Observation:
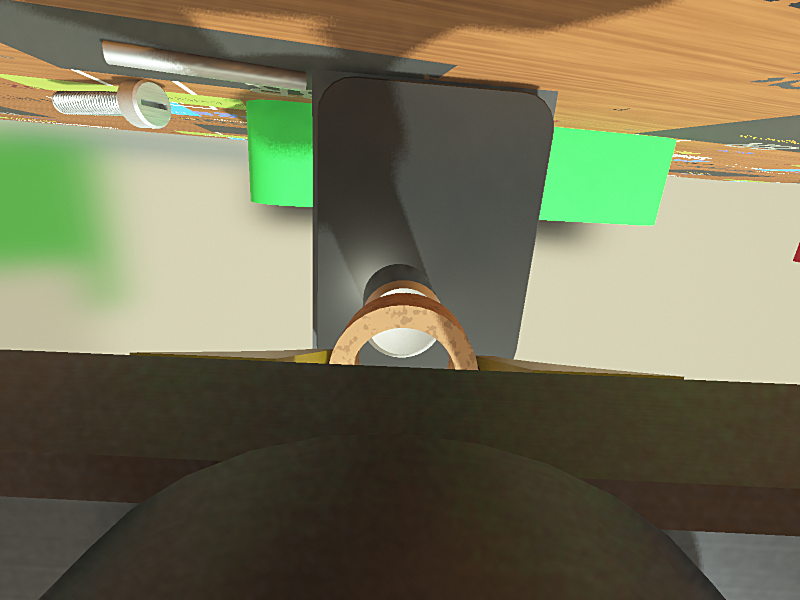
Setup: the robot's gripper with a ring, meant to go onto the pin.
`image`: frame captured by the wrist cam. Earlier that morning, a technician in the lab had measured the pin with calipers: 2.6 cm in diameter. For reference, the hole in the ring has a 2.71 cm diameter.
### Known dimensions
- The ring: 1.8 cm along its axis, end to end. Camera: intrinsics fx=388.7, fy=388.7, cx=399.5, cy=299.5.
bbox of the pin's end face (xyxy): [367, 288, 438, 354]
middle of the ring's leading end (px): x=404, y=355
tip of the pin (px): x=403, y=322
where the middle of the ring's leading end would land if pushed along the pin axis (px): x=402, y=346
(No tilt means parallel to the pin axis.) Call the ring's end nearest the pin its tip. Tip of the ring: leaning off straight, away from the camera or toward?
Away
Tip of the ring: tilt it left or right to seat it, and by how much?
Left by 3.8°
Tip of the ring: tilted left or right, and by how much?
Right by 3.8°
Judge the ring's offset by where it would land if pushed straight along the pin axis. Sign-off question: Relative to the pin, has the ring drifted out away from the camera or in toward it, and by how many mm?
Out away from the camera, 8.1 mm
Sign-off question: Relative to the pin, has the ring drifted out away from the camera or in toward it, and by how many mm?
Out away from the camera, 8.1 mm
